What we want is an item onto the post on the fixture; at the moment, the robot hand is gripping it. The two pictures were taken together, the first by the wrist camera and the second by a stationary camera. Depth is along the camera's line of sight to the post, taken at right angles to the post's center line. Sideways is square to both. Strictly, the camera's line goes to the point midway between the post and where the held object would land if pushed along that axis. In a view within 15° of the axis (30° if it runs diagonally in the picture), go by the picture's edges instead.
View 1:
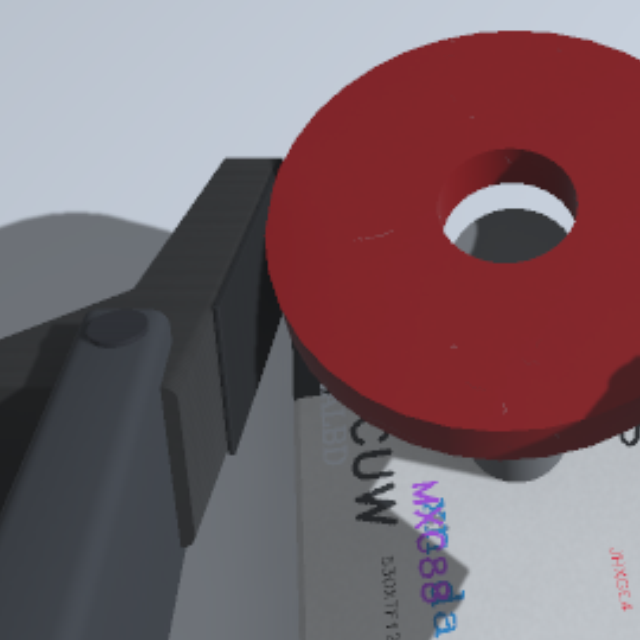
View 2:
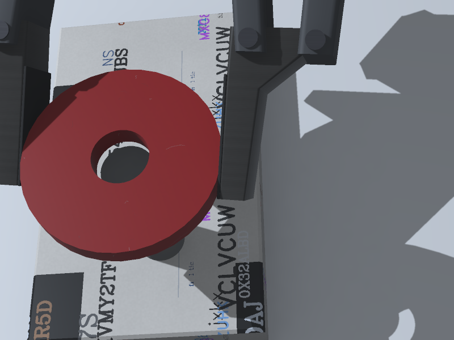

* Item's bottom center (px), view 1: (509, 237)
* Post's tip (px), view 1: (514, 263)
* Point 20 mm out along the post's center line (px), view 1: (512, 151)
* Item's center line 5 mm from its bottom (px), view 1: (508, 209)
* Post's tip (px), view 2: (127, 170)
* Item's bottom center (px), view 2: (125, 167)
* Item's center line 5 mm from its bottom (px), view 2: (120, 158)
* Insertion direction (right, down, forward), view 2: [0.13, 0.47, 0.87]
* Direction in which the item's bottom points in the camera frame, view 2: [0.11, 0.43, 0.90]
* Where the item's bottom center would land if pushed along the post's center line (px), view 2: (128, 173)
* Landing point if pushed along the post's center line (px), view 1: (510, 254)

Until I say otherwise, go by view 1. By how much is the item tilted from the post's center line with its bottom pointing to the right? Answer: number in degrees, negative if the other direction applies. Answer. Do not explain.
1

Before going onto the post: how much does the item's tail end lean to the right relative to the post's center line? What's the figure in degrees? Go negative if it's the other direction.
-1

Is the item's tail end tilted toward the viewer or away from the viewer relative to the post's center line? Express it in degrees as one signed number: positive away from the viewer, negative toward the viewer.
3

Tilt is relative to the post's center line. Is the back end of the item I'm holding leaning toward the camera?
No.

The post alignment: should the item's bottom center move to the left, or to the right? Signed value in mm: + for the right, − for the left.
0

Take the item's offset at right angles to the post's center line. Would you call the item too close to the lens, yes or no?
No

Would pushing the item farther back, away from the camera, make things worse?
Yes

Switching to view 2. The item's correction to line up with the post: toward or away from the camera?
Away

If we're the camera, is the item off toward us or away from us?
toward us
